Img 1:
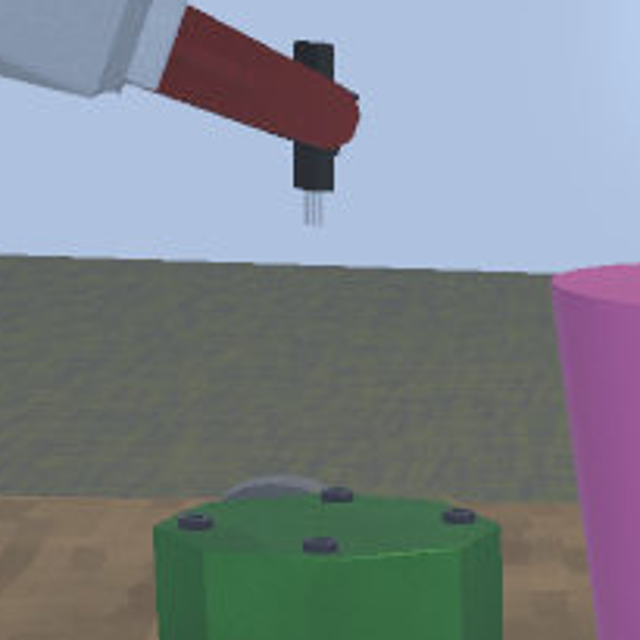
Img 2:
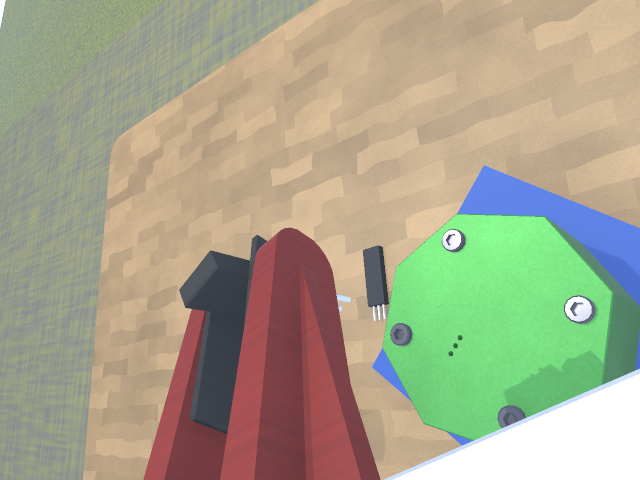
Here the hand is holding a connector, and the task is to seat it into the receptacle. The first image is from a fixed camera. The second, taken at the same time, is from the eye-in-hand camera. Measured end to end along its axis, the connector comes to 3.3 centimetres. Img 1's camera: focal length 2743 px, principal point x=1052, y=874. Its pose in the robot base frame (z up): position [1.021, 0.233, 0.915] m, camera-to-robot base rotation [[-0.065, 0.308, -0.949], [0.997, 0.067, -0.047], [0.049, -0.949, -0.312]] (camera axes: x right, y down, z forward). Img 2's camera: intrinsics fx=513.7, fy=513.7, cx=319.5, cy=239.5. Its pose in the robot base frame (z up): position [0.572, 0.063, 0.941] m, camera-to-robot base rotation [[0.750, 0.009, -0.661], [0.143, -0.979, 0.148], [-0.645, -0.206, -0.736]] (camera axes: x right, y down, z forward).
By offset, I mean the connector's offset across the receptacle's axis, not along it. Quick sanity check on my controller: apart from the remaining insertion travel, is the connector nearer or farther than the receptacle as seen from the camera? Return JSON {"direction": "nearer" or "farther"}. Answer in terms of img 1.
{"direction": "nearer"}
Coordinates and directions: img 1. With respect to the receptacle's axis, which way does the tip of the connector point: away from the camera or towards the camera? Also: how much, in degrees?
1 degree towards
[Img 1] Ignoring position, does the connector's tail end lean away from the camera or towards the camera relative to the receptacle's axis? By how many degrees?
1 degree away
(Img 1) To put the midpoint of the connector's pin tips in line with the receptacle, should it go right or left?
left
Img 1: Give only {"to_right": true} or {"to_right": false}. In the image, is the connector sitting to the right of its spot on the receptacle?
{"to_right": true}
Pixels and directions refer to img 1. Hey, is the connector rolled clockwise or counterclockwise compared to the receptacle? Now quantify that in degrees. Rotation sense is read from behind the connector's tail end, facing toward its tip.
19 degrees clockwise
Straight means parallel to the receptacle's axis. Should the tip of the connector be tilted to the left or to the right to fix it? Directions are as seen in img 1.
The tip should be tilted to the right.
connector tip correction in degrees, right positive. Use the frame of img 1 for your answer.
2
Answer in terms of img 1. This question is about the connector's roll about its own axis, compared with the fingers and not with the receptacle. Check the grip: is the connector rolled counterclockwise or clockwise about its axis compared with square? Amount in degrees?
12 degrees counterclockwise
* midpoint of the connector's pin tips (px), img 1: x=314, y=225
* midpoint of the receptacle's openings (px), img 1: x=306, y=515
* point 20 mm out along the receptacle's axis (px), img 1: x=302, y=411
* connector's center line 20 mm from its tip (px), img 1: x=313, y=113
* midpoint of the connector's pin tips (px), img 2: x=340, y=308
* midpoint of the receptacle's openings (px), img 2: x=455, y=345
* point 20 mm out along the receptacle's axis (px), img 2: x=418, y=341
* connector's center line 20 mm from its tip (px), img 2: x=261, y=292
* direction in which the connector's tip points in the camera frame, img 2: [0.66, 0.23, 0.71]
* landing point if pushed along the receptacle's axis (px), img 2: x=466, y=330
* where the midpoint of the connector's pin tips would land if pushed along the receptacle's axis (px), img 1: x=324, y=519
